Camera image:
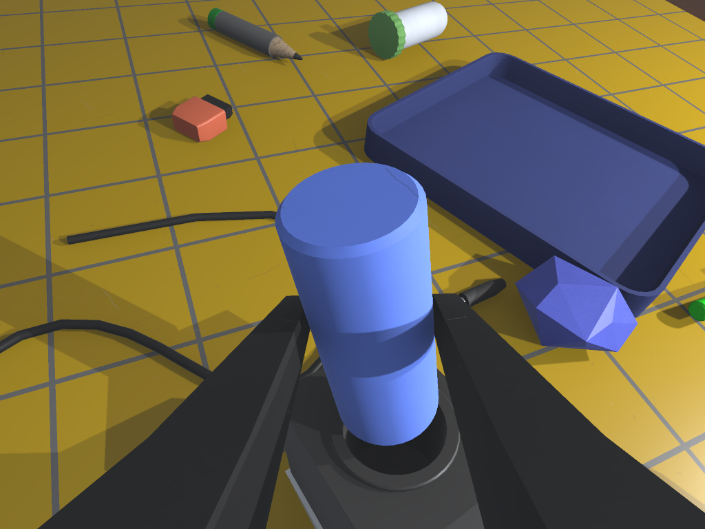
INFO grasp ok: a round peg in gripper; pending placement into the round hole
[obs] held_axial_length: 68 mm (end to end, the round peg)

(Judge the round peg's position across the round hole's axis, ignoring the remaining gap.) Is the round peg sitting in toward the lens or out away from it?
out

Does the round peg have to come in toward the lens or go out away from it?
in

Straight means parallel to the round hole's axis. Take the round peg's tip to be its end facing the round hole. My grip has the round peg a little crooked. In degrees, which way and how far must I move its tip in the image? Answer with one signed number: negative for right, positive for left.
6°

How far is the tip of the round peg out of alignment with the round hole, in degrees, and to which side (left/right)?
6 degrees, right

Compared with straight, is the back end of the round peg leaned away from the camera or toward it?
Toward the camera

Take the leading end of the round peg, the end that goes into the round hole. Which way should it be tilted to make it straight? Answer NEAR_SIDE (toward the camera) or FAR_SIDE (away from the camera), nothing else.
NEAR_SIDE

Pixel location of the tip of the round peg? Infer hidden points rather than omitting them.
(387, 399)

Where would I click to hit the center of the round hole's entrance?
(394, 424)

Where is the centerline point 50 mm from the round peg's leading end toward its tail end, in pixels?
(362, 270)

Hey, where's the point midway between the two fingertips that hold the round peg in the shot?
(370, 307)

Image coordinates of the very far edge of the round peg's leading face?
(388, 361)

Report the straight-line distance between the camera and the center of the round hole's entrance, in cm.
13.8 cm

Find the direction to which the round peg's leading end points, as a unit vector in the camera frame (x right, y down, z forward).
[0.15, 0.72, 0.68]

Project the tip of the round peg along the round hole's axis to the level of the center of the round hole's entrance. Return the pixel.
(387, 409)

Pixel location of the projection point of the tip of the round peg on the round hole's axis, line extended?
(394, 414)
